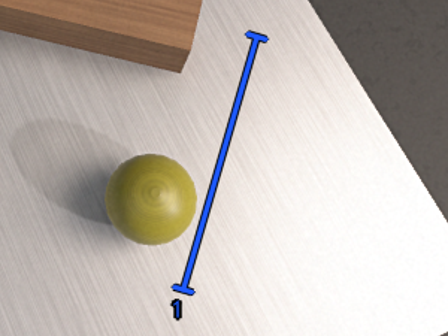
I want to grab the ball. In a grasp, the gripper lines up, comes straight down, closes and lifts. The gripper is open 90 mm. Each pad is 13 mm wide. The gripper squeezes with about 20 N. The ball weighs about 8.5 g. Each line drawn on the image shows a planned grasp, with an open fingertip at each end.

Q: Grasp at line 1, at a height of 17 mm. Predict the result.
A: A finger catches its edge, and pushes it aside.
